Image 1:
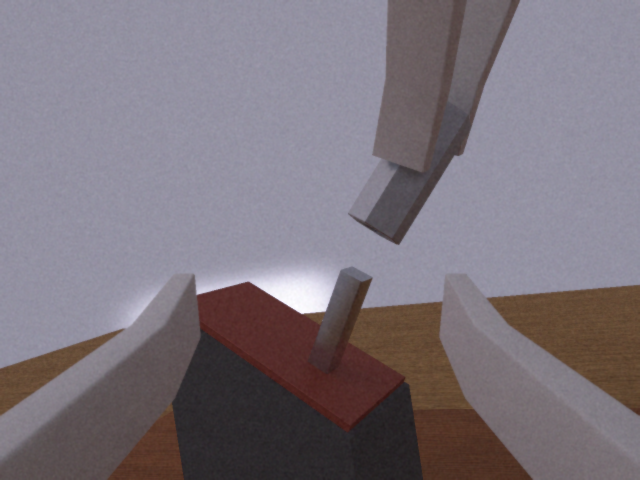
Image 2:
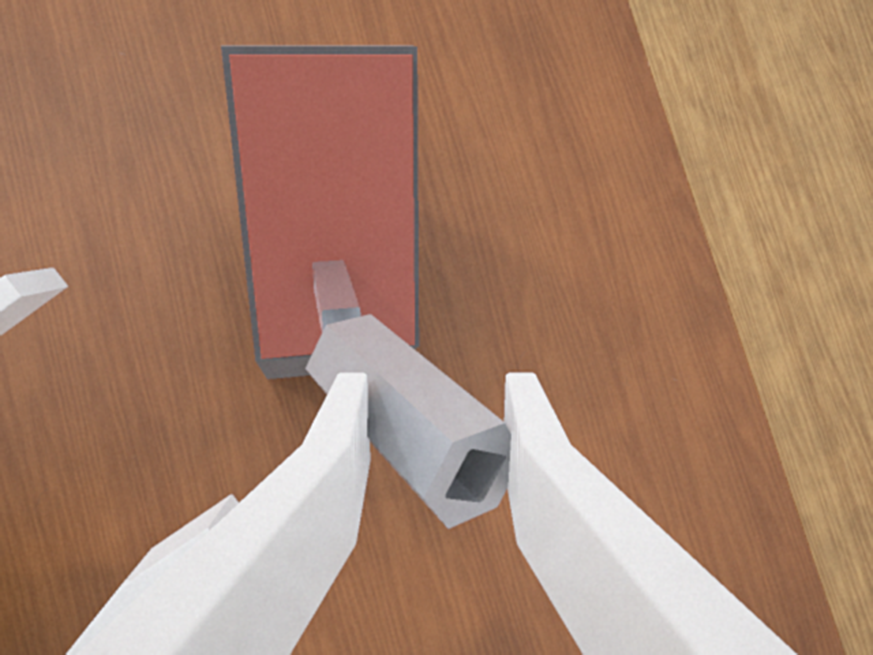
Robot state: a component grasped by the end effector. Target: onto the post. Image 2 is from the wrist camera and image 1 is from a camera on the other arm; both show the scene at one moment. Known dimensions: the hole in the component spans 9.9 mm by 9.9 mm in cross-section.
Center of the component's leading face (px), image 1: (373, 229)
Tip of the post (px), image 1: (356, 273)
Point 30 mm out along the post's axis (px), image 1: (385, 196)
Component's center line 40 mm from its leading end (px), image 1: (432, 133)
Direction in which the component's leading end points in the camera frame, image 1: [-0.52, 0.85, 0.01]
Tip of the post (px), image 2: (341, 326)
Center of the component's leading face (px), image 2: (349, 355)
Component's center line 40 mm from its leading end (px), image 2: (447, 449)
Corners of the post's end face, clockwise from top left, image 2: (321, 310), (360, 307), (361, 342), (323, 345)
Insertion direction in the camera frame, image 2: [-0.22, -0.39, 0.90]
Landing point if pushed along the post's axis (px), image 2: (341, 326)
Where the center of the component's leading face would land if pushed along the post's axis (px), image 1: (356, 273)

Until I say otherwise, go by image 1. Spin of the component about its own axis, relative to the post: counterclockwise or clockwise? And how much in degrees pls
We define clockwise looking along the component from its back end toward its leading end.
Clockwise, 30°

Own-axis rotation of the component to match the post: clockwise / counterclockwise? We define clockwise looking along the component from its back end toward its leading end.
Counterclockwise

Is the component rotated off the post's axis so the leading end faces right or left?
Left

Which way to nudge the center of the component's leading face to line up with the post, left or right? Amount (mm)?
0 mm

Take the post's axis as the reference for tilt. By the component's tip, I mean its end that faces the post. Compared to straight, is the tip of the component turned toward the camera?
Yes

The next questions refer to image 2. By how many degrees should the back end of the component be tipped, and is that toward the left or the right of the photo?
19°, toward the left.

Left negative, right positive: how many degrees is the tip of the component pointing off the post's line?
-19°
